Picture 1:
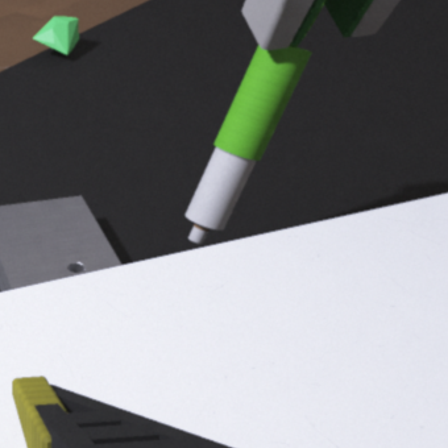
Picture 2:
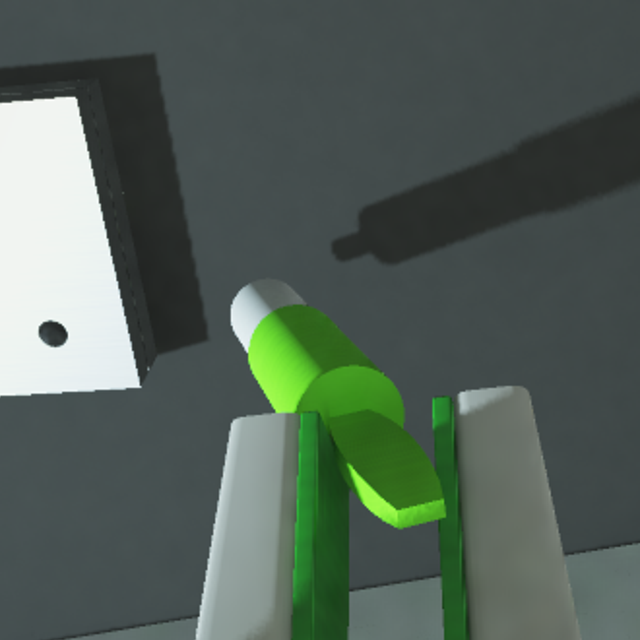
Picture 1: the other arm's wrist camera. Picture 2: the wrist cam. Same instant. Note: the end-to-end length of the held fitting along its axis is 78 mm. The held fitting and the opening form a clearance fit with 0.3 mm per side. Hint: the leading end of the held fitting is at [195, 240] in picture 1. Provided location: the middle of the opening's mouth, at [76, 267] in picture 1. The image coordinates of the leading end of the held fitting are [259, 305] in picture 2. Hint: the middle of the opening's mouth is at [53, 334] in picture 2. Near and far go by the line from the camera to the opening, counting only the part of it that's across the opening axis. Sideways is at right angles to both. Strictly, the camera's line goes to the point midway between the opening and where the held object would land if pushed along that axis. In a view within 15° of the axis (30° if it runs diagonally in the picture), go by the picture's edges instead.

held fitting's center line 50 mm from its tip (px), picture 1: [280, 59]
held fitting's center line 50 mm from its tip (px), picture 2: [341, 410]
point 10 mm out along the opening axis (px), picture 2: [30, 364]
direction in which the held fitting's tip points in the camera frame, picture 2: [-0.28, -0.20, 0.94]
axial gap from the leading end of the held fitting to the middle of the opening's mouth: 2 mm
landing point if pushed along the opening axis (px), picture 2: [261, 300]
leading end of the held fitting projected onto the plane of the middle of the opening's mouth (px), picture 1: [194, 245]
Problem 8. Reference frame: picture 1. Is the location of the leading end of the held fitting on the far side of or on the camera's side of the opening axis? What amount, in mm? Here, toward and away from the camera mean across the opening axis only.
far side, 16 mm
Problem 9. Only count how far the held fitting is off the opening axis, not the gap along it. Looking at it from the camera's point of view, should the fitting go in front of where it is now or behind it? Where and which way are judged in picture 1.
front
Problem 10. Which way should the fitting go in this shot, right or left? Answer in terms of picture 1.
It should go left.
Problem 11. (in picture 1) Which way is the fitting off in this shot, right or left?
It's off to the right.
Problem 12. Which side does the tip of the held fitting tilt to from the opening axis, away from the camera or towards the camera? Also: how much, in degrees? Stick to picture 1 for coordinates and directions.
towards, 17°
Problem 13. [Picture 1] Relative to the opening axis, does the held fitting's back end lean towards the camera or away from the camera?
away
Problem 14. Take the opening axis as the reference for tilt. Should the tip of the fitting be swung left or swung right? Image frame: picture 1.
It should be swung right.
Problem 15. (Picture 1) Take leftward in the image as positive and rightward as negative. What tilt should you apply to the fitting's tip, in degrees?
-16°
